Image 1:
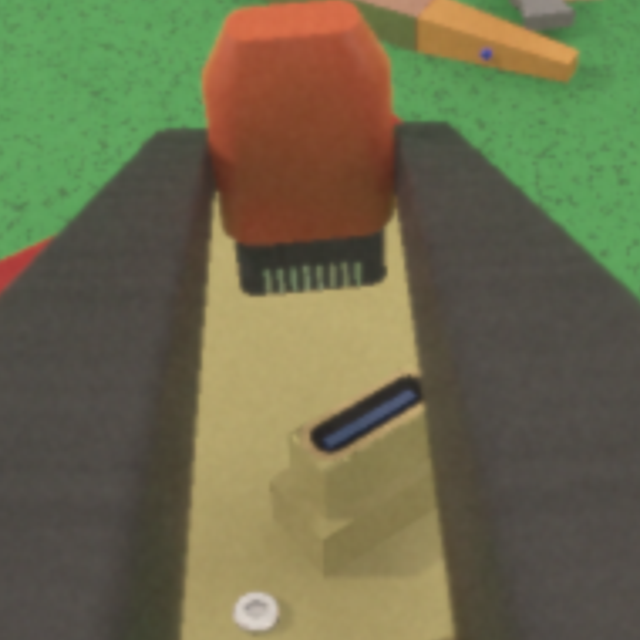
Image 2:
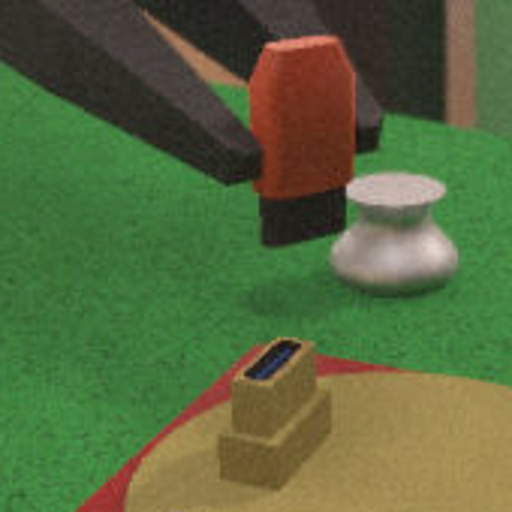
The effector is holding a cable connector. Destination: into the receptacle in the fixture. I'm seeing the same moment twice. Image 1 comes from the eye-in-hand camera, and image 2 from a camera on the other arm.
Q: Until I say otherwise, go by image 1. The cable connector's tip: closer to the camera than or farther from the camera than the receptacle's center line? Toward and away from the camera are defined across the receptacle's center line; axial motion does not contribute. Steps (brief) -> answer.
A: Image 1: leading end at (313, 278), receptacle at (370, 413)
Image 2: leading end at (303, 237), receptacle at (273, 359)
Let g be the gap along the axis, d the offset away from image 1's camera, and s the offset to the right in image 1
s ≈ -6.0 mm
In image 1 it looks 14.7 mm out along the axis: 0.62 g + 0.78 d + 0.02 s = 14.7
In image 2 it looks 20.4 mm out along the axis: 0.9 g - 0.38 d - 0.21 s = 20.4
Solving: g = 21.9 mm, d = 1.6 mm
Answer: Farther
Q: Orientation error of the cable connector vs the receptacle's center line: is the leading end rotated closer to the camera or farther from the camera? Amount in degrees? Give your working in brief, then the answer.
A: If it were straight, the cable connector would be seen about 44° from end-on
It's seen about 46° from end-on
Its top leans 46 - 44 = 2° farther from the camera, so its leading end points closer to the camera
Answer: 2° closer
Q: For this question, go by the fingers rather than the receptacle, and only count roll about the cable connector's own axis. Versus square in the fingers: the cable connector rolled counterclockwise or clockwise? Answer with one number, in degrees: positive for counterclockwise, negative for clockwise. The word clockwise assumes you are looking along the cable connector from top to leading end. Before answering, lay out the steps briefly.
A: Across its leading end, its midline runs from (239, 284) to (386, 271)
Square in the fingers, that would run from (239, 282) to (386, 273)
So it's rolled about 3° counterclockwise
Answer: 3
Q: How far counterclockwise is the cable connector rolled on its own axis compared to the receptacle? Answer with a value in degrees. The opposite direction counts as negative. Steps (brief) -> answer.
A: Across its leading end, its midline runs from (239, 284) to (386, 271)
Matched to the receptacle, that would run from (251, 310) to (371, 247)
So it's rolled about 31° clockwise
Answer: -31
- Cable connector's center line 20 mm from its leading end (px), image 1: (301, 133)
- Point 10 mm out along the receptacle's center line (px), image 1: (370, 359)
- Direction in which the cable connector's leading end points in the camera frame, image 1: [0.06, 0.82, 0.57]
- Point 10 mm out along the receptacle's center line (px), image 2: (270, 306)
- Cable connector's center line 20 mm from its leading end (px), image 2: (302, 122)
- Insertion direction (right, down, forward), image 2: [0.08, 0.83, 0.55]
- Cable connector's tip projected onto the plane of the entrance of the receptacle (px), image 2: (307, 354)
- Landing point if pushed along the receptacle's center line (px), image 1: (319, 405)
